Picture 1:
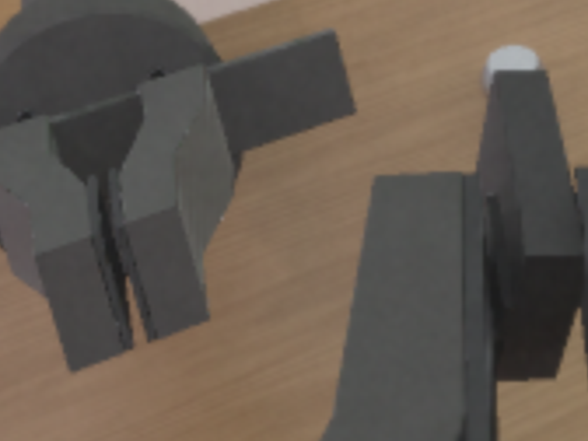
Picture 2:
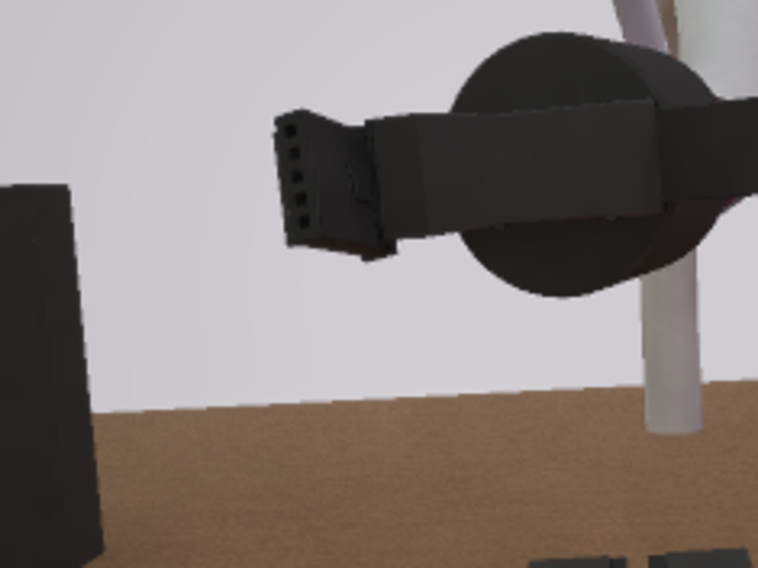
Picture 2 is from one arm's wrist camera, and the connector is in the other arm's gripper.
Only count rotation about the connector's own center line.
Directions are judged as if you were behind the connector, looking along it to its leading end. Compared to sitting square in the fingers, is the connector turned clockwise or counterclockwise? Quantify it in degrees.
Clockwise, 10 deg

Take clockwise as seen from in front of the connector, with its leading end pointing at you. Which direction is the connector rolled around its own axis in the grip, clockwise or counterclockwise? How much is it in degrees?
Counterclockwise, 10 deg

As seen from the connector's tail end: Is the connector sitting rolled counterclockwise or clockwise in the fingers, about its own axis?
Clockwise
